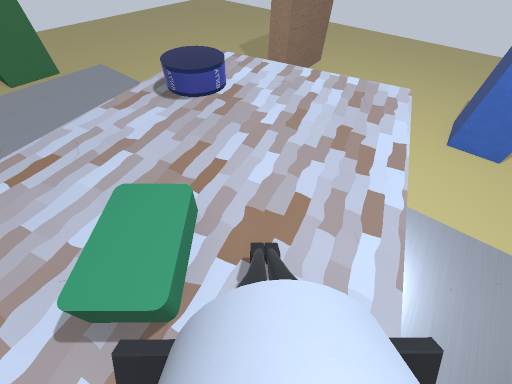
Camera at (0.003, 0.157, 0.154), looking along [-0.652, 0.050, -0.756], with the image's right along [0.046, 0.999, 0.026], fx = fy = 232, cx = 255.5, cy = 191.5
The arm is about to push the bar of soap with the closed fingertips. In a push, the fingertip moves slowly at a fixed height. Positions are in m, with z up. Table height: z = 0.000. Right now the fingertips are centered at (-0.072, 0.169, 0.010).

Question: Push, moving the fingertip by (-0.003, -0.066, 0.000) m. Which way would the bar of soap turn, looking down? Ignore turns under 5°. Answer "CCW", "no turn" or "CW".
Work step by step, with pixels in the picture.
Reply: The push goes from (264, 247) to (166, 246).
In the picture, it goes mostly left.
The center of mass is at (143, 244).
The push's line passes through the center of mass.
Pushing left, through the center of mass, slides it with almost no turn.
Answer: no turn
